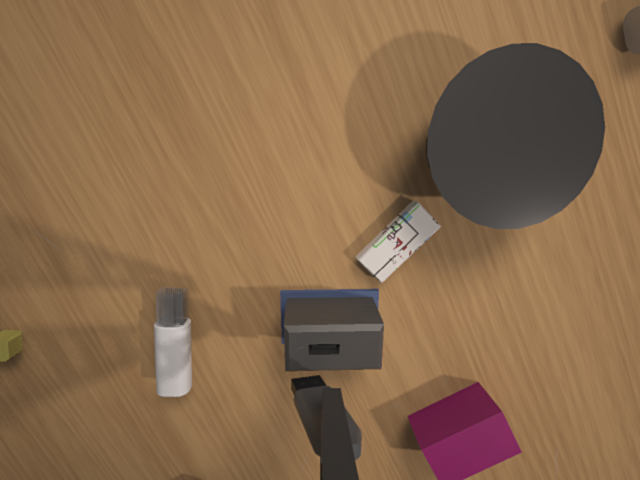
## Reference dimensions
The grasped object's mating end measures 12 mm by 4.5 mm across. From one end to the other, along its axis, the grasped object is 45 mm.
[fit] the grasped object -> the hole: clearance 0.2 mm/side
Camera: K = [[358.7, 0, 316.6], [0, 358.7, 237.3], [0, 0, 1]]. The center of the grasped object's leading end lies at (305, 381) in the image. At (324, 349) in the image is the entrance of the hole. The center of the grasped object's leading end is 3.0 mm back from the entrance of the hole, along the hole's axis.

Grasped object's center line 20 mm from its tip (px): (319, 407)
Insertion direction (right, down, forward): [-0.04, -0.27, 0.96]
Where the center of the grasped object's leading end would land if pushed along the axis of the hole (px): (305, 376)
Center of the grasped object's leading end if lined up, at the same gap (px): (324, 353)
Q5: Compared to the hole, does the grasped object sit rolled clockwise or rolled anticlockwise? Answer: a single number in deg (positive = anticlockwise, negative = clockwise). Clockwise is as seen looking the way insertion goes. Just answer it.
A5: -1.7
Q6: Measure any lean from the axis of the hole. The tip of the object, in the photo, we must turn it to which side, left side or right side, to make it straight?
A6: right
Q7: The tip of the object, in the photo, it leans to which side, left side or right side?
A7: left
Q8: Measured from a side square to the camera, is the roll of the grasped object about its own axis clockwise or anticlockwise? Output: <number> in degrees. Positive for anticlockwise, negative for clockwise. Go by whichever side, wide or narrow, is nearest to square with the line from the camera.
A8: -26.8
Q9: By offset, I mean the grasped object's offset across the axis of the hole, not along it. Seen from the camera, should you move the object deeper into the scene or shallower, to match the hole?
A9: Shallower
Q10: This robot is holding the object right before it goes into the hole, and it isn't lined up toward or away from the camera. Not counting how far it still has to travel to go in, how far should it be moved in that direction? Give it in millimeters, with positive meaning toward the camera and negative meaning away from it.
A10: +12.2 mm
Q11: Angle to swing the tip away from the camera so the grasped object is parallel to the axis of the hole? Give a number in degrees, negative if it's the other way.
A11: -11.5
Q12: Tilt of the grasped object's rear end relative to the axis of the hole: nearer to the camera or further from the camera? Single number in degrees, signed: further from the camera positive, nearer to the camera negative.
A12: -11.5
